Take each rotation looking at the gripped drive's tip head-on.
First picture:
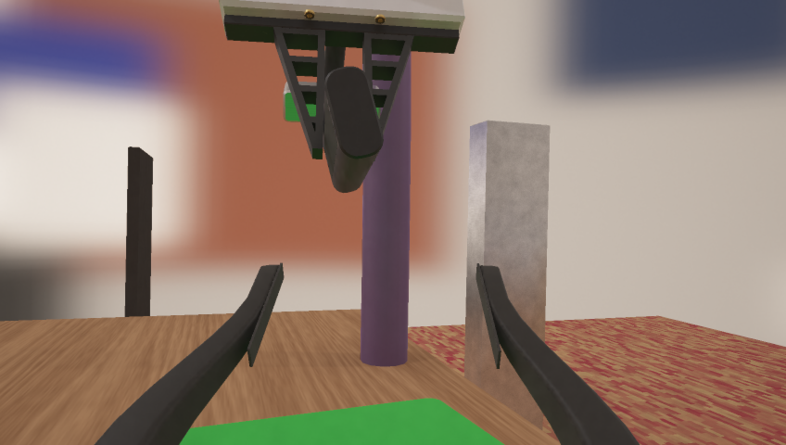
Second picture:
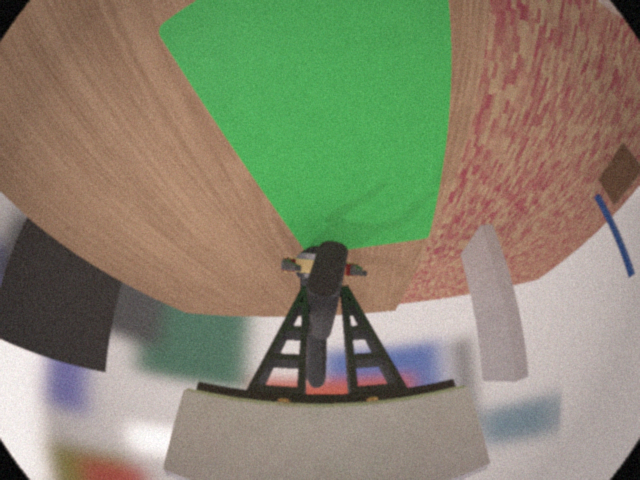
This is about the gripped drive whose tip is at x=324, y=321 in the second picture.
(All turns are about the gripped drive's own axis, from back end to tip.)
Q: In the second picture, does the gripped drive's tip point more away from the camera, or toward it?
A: Away
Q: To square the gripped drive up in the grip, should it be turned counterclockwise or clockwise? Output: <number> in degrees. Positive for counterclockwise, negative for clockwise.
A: -15
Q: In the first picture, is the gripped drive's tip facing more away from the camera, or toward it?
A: Toward
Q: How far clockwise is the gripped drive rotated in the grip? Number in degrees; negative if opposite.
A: -15
